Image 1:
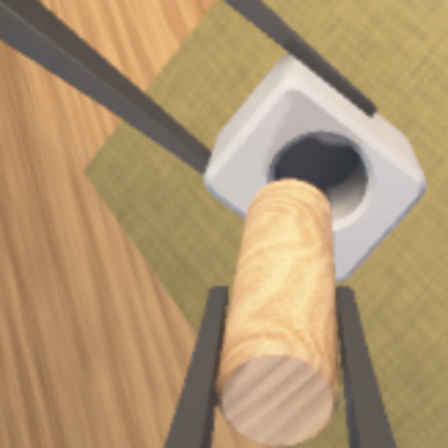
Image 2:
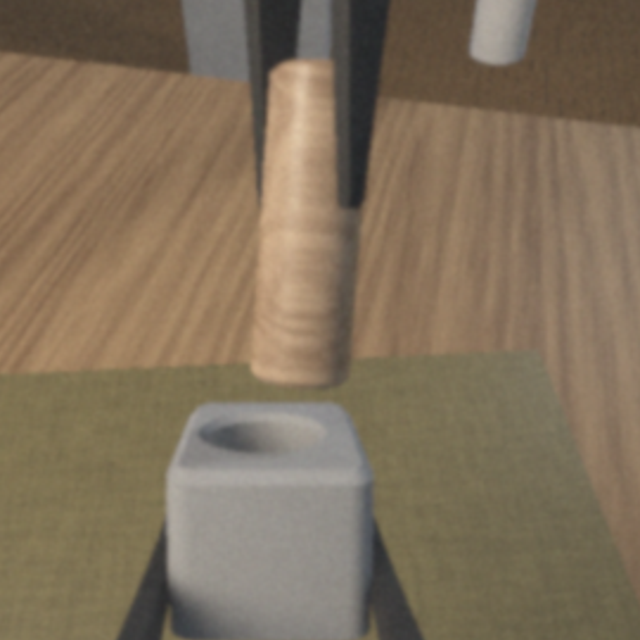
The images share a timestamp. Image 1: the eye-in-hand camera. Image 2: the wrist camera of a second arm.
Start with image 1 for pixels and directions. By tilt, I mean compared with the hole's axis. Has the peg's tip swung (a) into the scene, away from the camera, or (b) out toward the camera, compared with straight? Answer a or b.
b
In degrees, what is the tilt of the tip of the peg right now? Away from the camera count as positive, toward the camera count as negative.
-4°
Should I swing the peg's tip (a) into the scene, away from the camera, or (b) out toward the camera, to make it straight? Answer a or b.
a
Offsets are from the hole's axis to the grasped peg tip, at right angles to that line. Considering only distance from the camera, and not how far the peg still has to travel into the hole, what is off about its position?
It is too far from the camera
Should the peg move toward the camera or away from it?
toward
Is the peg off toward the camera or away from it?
away
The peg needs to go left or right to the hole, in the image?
Right
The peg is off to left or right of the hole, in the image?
Left
